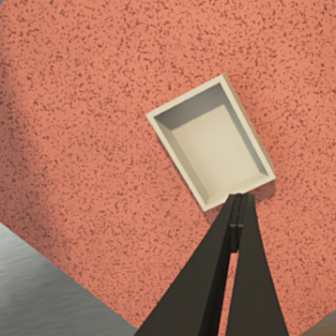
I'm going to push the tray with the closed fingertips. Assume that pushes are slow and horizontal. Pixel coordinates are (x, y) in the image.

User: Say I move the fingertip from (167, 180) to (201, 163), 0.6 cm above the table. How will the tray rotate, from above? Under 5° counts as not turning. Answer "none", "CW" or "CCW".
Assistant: CCW
